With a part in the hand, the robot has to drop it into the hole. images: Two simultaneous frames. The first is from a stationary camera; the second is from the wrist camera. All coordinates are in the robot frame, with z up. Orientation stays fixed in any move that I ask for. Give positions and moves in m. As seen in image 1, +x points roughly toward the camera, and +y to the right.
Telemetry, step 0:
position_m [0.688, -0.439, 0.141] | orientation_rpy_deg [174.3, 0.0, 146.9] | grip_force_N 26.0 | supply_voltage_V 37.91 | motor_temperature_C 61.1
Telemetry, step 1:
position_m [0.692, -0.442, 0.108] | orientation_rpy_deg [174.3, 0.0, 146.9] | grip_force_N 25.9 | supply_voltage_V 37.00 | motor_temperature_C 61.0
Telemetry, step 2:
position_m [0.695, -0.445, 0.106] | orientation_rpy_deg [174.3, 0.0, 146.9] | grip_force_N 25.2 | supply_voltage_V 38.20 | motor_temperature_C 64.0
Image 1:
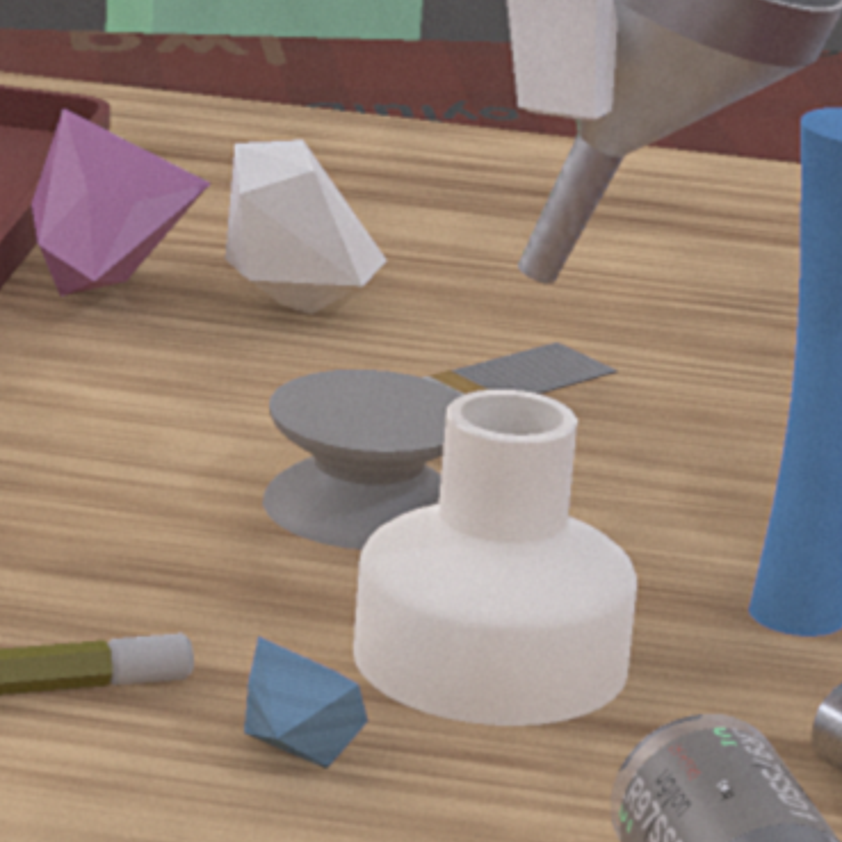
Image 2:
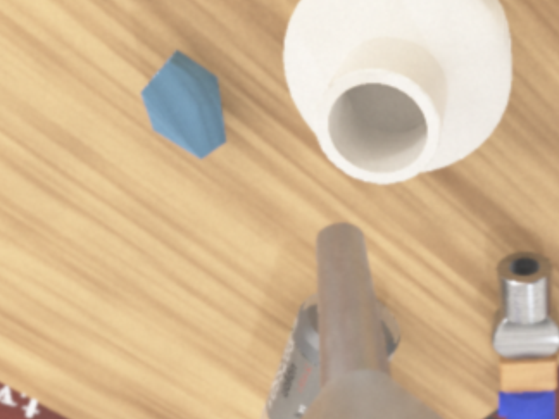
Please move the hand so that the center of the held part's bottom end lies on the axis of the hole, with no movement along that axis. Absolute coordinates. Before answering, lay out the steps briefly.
Now at [0.695, -0.445, 0.106]
Move by [-0.005, -0.002, 0.000]
x: 0.695 - 0.005 = 0.690
y: -0.445 - 0.002 = -0.447
z: 0.106 + 0.000 = 0.106
=> [0.690, -0.447, 0.106]
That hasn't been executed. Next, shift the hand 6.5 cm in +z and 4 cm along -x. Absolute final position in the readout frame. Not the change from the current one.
[0.655, -0.445, 0.171]
